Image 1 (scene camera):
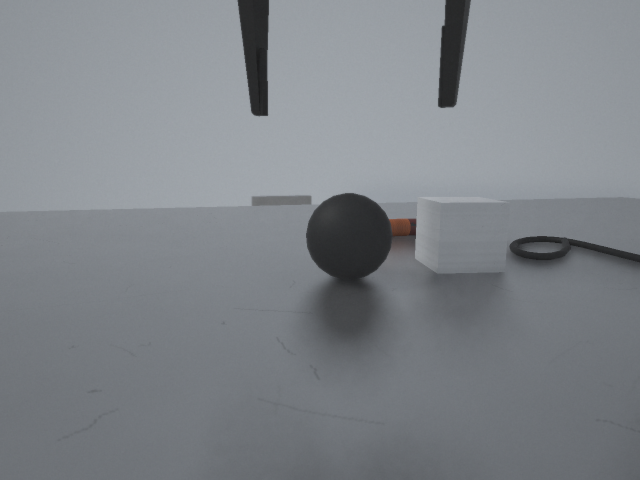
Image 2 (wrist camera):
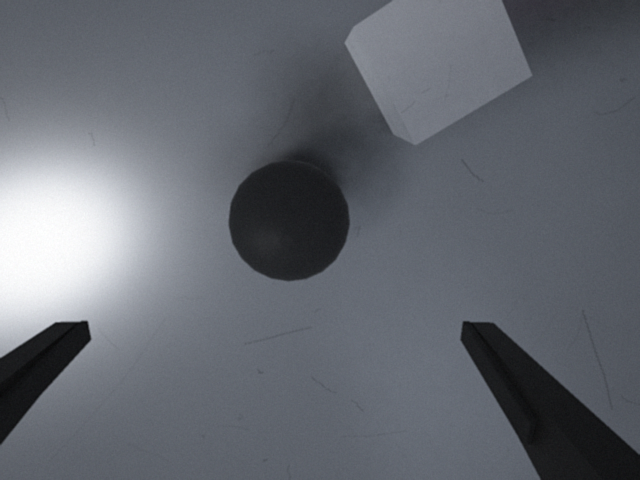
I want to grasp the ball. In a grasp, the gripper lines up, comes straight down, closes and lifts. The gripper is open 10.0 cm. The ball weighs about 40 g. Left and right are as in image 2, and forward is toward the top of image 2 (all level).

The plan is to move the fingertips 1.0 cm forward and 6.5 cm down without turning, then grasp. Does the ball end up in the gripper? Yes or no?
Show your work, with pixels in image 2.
Open fingertips: (166, 224) and (411, 225)
Their height above the table: 3.0 cm
Way in: clear.
The fingers overlap it by 2.0 cm from their tips.
Width at the pads: 4.8 cm
Once gripped, the pads press on it about 10° from head-on.
Weight: about 40 g
Center of mass: (289, 221), 0.2 cm horizontally from the middle of where it's gripped
The pads can hold that.
Answer: Yes

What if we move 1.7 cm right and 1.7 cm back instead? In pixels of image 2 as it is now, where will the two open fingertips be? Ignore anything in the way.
(161, 380) and (512, 380)

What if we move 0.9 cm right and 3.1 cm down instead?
(163, 280) and (456, 281)

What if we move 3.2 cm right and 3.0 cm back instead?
(219, 418) and (558, 417)

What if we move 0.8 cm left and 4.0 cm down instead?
(125, 270) and (403, 271)

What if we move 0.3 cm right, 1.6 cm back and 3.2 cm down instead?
(154, 319) and (435, 320)

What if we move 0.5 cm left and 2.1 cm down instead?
(109, 294) and (424, 295)
